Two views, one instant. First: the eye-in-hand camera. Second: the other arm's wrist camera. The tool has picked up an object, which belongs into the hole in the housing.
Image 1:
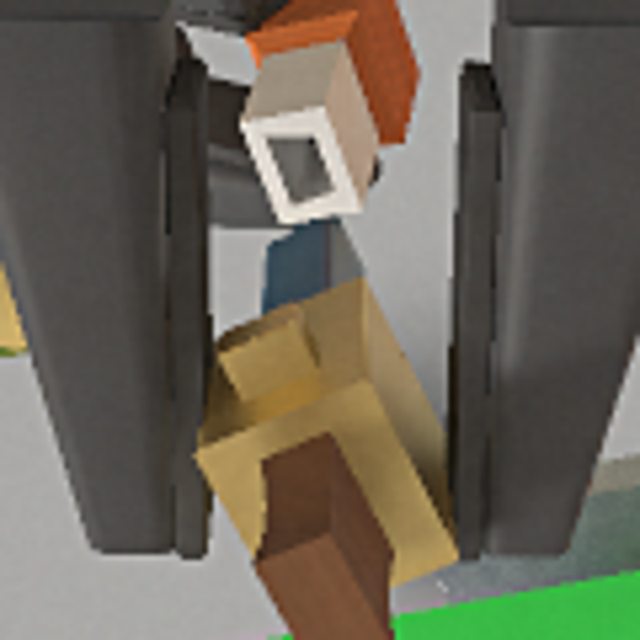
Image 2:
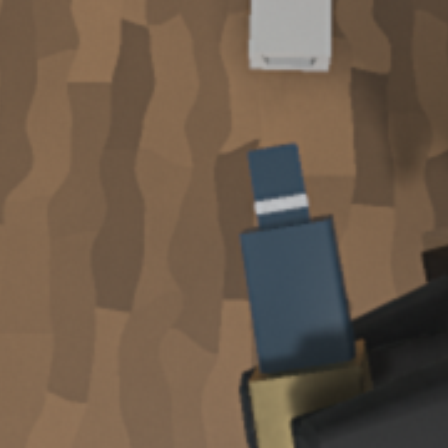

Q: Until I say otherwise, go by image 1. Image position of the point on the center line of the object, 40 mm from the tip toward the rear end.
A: (328, 523)
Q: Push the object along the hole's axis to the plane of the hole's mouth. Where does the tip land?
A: (350, 176)
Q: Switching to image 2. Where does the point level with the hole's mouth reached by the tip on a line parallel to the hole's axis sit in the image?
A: (276, 69)
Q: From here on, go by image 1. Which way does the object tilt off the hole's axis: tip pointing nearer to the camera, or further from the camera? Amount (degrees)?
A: Further, 17°
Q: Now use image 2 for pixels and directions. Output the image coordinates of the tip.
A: (273, 146)
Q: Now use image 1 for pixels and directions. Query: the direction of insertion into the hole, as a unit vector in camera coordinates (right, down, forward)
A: [0.15, -0.64, 0.75]
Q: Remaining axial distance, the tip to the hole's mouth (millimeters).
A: 9.5 mm
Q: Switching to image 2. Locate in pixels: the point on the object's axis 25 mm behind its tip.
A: (310, 372)
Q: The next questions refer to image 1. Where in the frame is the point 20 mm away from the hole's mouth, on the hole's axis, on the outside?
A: (253, 328)
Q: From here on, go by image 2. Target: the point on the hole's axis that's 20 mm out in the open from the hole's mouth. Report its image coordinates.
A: (284, 236)
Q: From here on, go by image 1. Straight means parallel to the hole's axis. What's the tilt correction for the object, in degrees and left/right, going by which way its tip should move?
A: 5° right
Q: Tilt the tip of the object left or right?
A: Right
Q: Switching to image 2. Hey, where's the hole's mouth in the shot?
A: (289, 62)
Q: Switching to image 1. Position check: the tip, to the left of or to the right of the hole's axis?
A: Right
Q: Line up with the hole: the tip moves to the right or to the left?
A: Left
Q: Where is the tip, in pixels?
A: (331, 249)
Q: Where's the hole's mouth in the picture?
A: (301, 167)
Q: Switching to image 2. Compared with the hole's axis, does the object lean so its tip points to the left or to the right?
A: Left
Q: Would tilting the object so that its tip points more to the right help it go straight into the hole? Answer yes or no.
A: yes
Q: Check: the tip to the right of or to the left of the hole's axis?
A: Left
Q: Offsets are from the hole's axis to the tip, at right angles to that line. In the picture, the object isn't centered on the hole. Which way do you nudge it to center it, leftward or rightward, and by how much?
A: Rightward, 1.6 mm
